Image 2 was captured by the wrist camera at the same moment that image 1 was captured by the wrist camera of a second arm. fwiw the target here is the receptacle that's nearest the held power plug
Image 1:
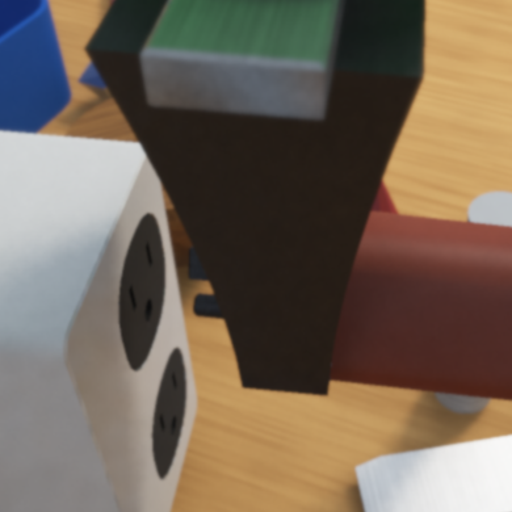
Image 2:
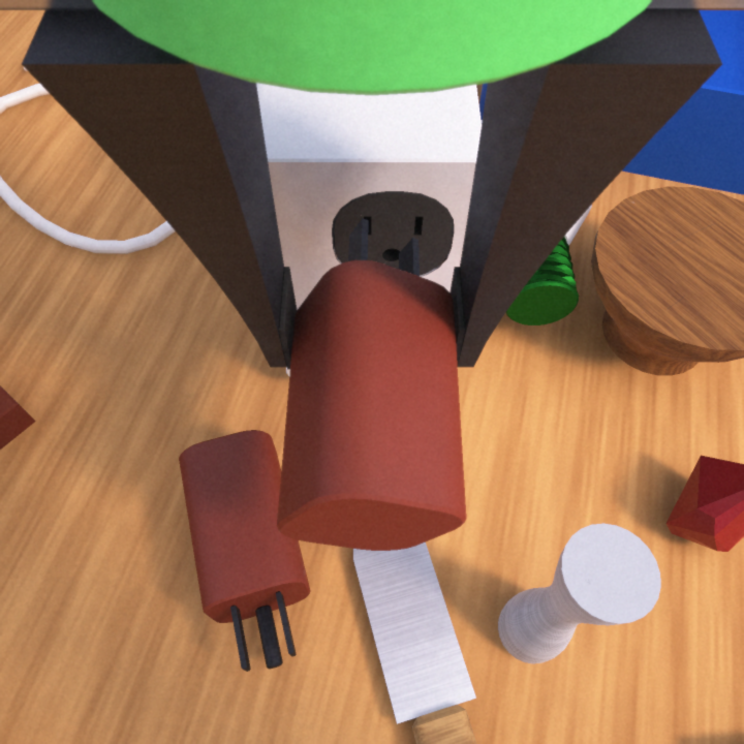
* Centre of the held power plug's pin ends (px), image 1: [196, 276]
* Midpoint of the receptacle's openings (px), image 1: [144, 292]
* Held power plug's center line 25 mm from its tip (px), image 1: [320, 290]
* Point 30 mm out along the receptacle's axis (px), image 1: [283, 304]
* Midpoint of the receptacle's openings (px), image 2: [392, 239]
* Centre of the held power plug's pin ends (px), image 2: [373, 249]
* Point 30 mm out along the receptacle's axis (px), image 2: [394, 337]
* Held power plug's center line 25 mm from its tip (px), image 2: [371, 341]
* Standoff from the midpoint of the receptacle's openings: 13.5 mm
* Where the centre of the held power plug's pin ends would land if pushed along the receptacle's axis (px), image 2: [373, 206]
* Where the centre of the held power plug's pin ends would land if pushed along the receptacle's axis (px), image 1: [129, 270]
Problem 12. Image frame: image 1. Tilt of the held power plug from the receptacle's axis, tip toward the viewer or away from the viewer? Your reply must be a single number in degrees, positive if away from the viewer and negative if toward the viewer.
0
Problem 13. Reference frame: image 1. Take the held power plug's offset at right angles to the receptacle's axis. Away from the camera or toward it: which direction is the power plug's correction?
Away from the camera.
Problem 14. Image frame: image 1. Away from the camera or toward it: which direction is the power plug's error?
Toward the camera.
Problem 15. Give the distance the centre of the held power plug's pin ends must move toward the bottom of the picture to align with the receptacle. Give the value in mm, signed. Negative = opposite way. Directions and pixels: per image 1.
4.1
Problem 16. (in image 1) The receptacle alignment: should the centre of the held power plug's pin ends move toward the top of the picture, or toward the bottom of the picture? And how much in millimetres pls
4.1 mm down
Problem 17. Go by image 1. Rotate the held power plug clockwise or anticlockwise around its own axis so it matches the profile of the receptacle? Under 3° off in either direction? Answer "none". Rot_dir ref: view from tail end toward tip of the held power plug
Anticlockwise
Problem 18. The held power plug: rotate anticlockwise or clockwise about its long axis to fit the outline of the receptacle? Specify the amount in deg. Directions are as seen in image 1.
28° anticlockwise
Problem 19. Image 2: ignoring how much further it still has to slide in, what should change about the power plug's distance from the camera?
make it farther
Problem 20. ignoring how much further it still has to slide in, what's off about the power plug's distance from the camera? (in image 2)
it's too close
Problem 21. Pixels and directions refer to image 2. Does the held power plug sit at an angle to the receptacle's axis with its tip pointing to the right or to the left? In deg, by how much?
1° right
